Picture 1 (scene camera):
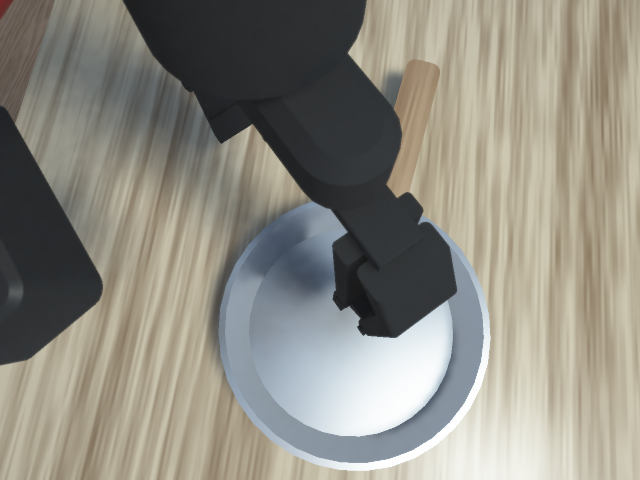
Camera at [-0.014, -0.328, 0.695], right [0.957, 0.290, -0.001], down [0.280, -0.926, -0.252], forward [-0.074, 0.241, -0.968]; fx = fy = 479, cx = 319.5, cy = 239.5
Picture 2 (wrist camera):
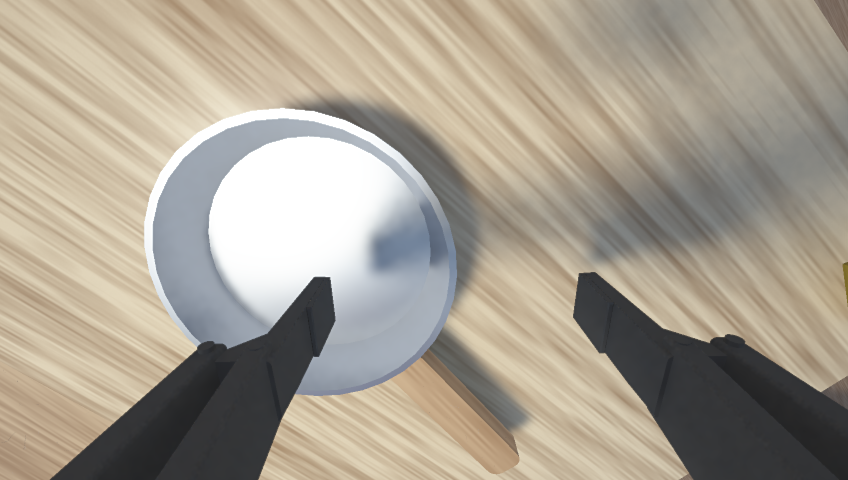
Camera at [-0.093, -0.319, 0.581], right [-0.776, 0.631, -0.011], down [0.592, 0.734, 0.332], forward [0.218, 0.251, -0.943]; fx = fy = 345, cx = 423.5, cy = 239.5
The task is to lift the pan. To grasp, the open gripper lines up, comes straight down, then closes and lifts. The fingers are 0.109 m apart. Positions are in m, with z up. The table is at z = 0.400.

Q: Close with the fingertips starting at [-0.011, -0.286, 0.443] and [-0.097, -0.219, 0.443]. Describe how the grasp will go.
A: The fingers miss it, and close on air.
